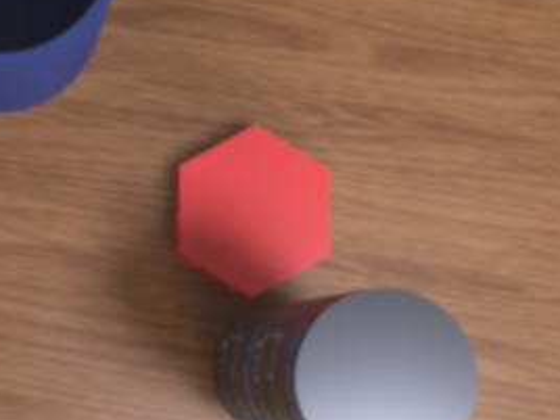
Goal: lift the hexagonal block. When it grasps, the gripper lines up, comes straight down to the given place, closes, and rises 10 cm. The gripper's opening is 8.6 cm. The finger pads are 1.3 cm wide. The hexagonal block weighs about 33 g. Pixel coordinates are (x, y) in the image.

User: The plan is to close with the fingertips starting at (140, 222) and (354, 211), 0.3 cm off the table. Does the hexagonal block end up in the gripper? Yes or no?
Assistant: Yes
